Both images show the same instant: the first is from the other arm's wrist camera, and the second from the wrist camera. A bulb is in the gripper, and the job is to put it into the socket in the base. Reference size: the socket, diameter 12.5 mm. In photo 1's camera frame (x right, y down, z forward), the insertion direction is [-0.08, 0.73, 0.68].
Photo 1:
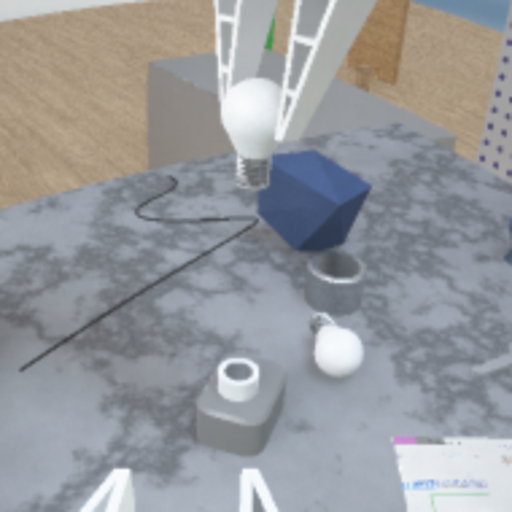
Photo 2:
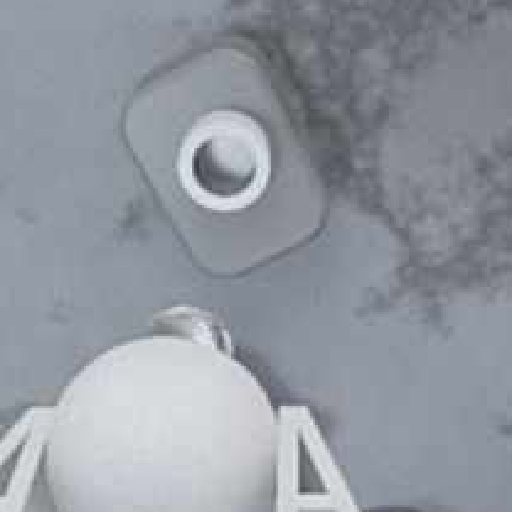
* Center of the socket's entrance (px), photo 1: [238, 371]
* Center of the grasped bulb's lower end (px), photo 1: [252, 183]
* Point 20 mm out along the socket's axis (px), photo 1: [241, 333]
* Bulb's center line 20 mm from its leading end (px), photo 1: [255, 130]
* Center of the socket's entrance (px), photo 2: [224, 166]
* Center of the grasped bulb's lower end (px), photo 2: [185, 350]
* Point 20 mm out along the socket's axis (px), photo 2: [217, 195]
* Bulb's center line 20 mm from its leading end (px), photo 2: [170, 425]
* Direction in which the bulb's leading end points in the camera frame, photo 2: [-0.02, -0.36, 0.93]
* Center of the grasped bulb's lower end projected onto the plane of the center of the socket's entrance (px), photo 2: [224, 167]
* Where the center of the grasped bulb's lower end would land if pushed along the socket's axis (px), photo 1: [239, 371]
